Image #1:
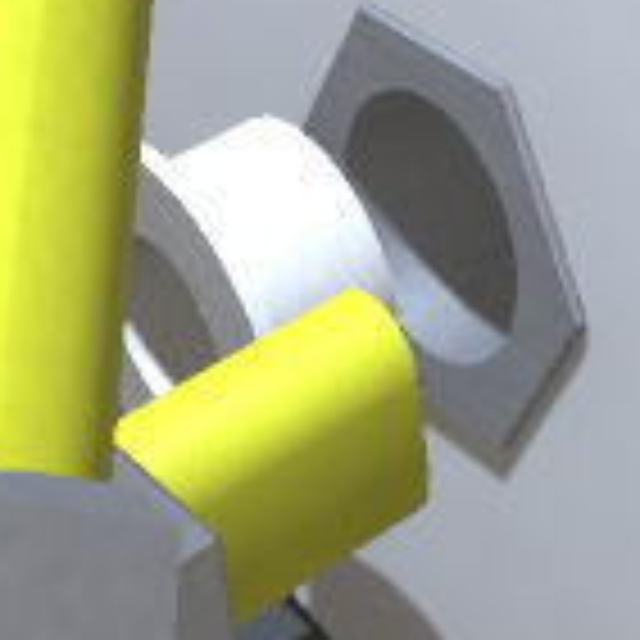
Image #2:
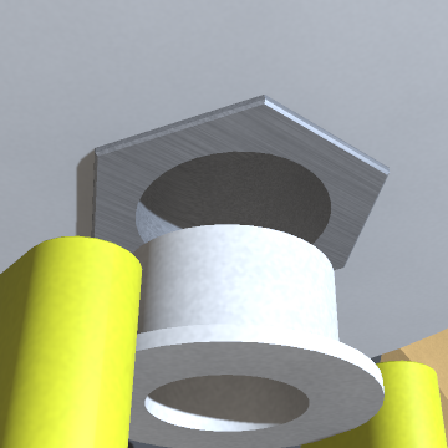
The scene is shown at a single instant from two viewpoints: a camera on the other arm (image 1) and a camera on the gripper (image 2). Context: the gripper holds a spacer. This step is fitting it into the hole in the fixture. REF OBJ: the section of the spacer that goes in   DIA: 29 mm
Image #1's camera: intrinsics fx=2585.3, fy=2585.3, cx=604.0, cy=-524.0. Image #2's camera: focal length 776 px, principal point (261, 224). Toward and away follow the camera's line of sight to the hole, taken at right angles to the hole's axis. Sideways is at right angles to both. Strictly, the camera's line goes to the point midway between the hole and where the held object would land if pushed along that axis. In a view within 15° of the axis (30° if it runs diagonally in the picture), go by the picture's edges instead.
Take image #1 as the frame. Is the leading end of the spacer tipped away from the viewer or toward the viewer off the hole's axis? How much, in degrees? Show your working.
If it were straight, the spacer would be seen about 61° from end-on
It's seen about 65° from end-on
Its back end leans 65 - 61 = 4° away from the viewer, so its leading end points toward the viewer
Answer: 4 deg toward
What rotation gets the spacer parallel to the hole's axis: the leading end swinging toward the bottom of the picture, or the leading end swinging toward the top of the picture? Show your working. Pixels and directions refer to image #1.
Leading end at (310, 249)
10 mm back along its center line: (229, 294)
If it were straight, that would be at (228, 284)
The difference has a component of 9.3 px toward the bottom of the picture
At about 10.28 px/mm, that's 9.3 / 10.28 = 0.9 mm
Its back end leans asin(0.9 / 10) = 5° that way, so its leading end points toward the top of the picture
Answer: Down
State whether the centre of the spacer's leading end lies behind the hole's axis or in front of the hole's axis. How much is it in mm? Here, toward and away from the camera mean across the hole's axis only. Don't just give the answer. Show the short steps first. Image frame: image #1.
Image #1: leading end at (310, 249), hole at (427, 226)
Image #2: leading end at (228, 281), hole at (234, 218)
Let g be the gap along the axis, d the offset away from image #1's camera, and s the offset downward in image #1
s ≈ -2.5 mm
In image #1 it looks 11.8 mm out along the axis: 0.85 g + 0.53 d = 11.8
In image #2 it looks -1.5 mm across the axis (right is positive): -1.0 d - 0.1 s = -1.5
Solving: g = 12.8 mm, d = 1.8 mm
Answer: 1.8 mm behind
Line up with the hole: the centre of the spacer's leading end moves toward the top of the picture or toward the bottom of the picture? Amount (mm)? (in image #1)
2.5 mm down
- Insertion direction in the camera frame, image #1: [0.75, -0.16, 0.65]
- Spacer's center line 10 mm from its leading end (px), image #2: (228, 348)
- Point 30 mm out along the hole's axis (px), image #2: (249, 403)
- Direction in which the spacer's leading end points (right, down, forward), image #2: [-0.01, -0.84, 0.54]
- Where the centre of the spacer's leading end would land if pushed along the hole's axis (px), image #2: (223, 208)
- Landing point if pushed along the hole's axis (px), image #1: (410, 207)
